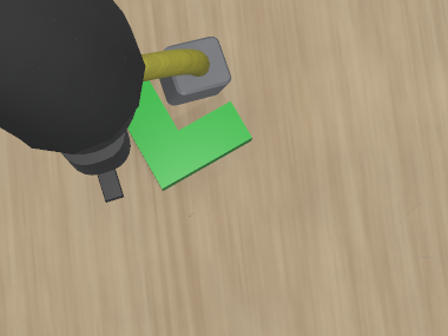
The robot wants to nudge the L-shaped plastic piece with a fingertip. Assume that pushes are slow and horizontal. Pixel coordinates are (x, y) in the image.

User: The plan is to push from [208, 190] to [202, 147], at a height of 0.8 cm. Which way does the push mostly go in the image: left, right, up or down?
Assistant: up

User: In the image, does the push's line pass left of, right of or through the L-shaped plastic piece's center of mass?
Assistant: Right of it

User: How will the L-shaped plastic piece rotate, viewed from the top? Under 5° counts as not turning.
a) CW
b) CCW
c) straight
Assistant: b
